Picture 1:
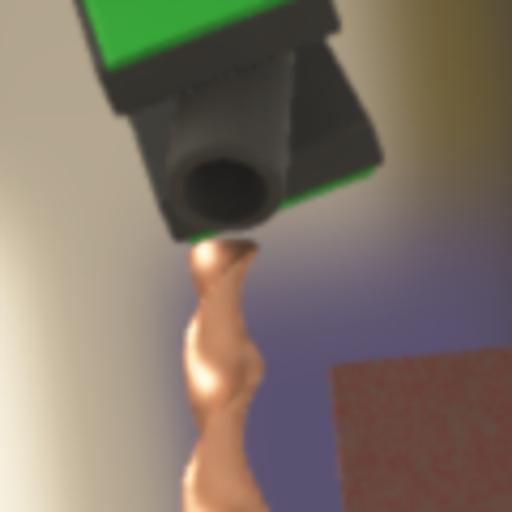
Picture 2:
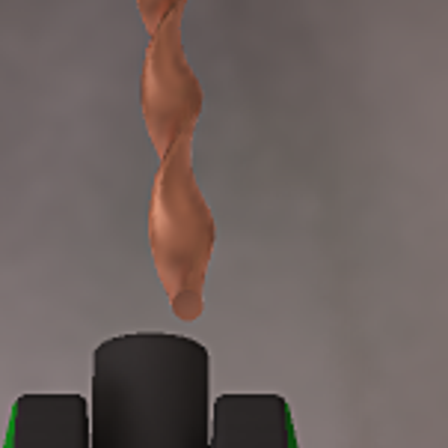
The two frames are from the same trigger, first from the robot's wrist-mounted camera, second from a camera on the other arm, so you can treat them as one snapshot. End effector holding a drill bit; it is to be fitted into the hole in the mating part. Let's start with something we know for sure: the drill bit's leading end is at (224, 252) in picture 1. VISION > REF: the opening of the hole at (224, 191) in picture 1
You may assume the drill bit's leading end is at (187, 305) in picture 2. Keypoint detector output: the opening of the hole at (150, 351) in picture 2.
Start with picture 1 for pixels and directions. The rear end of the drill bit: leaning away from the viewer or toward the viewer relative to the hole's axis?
Toward
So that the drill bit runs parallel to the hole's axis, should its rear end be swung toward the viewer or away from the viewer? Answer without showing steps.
Away
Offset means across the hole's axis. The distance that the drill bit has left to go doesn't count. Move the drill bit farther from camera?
No
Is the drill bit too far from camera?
Yes
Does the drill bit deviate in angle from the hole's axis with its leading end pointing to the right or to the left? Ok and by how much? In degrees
Left, 4°
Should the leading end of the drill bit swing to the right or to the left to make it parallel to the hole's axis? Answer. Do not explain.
Right
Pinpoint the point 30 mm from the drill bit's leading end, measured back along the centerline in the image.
(225, 458)
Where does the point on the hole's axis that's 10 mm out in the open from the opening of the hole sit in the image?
(218, 255)
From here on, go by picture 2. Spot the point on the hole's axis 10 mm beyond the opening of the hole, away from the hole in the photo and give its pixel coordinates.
(150, 267)
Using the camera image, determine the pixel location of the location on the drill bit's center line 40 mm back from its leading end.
(166, 27)
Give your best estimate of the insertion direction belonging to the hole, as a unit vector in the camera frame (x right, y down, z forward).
[0.00, 0.96, -0.29]
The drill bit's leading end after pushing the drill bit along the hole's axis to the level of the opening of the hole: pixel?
(188, 348)
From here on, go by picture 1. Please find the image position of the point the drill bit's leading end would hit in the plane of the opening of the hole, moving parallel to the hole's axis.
(227, 220)
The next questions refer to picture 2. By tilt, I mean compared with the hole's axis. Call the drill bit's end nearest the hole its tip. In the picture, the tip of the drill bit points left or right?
right
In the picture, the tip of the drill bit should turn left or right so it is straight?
left
